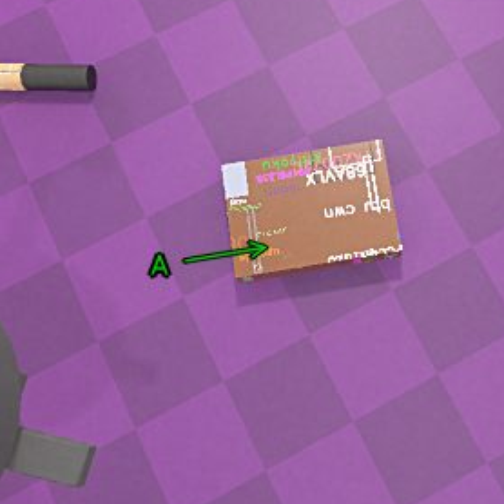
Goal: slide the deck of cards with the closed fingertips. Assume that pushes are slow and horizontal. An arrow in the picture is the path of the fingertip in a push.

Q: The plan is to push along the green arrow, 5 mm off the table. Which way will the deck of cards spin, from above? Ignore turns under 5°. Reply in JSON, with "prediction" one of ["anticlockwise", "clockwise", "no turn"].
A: {"prediction": "anticlockwise"}
